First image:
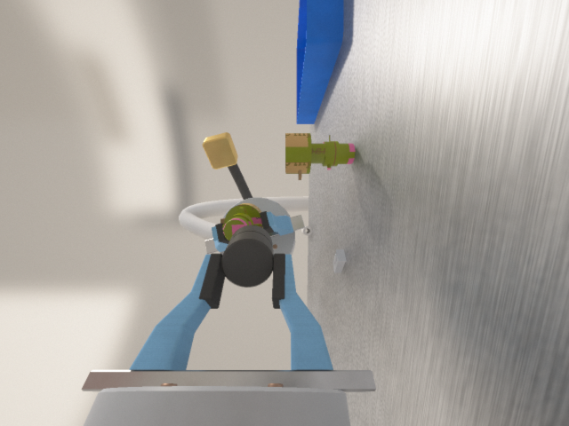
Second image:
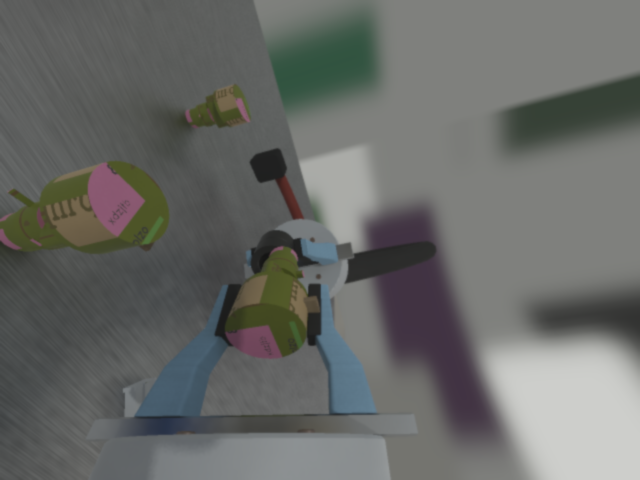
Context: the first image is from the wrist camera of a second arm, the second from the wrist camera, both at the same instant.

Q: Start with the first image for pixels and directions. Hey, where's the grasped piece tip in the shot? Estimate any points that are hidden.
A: (235, 230)
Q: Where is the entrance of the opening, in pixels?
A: (251, 245)
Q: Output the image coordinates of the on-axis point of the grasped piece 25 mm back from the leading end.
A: (241, 224)
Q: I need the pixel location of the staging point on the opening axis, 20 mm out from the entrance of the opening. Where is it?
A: (253, 236)
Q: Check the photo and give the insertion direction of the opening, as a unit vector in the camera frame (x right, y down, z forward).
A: [0.10, 0.19, -0.98]
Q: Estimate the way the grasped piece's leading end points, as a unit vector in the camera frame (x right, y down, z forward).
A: [0.04, 0.10, -0.99]
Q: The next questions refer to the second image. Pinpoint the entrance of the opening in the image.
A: (272, 264)
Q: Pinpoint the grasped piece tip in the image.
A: (283, 257)
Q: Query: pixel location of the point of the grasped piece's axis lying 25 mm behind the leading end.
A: (277, 285)
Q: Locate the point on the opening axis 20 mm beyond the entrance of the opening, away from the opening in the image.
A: (266, 282)
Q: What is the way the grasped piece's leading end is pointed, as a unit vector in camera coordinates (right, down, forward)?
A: [-0.02, -0.48, 0.88]
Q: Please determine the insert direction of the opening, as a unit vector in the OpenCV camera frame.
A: [-0.05, -0.39, 0.92]
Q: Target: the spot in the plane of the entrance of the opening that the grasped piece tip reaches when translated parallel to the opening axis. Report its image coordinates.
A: (285, 250)
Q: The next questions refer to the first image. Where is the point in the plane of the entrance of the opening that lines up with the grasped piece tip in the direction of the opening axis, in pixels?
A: (233, 235)
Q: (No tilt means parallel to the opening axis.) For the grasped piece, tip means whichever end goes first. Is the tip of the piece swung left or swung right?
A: It's swung left.
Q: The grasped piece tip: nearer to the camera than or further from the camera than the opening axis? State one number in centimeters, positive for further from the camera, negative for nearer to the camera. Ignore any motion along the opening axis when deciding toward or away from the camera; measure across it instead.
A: -0.33
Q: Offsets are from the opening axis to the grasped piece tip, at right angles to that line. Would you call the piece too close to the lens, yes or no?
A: Yes
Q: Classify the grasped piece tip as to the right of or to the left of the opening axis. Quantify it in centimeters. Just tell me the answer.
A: Left, 1.29 cm
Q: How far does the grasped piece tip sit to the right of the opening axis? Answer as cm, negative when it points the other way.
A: -1.29
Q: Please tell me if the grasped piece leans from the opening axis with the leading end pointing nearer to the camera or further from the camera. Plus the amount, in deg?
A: Nearer, 3.8°
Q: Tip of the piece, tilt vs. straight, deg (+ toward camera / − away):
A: 3.8°
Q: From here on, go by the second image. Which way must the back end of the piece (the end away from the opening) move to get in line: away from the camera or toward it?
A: Toward it
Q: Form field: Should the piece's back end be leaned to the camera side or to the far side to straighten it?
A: The back end should be leaned 6.2° to the camera side.
